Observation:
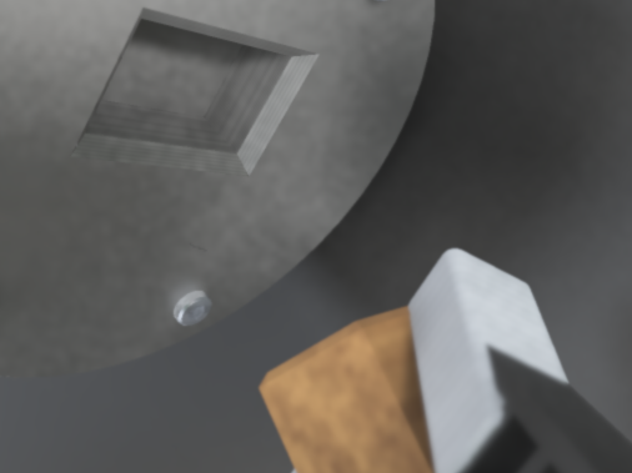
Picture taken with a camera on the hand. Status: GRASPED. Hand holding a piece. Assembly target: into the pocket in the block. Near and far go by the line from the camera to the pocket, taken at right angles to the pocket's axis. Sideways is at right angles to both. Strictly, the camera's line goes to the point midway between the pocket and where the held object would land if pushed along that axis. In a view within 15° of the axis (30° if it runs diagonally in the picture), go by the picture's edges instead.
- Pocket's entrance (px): [202, 102]
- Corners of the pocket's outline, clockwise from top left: [150, 27], [300, 65], [245, 162], [93, 143]
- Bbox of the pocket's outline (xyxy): [93, 27, 300, 162]
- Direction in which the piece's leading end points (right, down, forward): [-0.43, -0.87, 0.24]
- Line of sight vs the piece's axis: 84.3°
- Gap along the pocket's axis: 35 mm
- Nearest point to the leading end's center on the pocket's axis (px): [388, 303]
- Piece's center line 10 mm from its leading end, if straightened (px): [435, 403]

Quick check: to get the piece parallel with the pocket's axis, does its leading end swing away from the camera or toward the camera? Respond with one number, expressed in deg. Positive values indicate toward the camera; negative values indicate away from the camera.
-19.7

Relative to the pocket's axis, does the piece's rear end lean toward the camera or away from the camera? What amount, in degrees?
19.7° away

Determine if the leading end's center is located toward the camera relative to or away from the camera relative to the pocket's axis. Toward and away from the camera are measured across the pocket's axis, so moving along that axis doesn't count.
Away

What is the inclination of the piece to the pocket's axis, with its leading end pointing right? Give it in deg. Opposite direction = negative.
+16.0

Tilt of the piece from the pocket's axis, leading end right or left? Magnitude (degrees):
16.0° right

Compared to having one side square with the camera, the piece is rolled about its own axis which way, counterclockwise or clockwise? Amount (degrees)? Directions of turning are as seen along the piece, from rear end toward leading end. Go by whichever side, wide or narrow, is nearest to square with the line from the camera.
33.7° counterclockwise
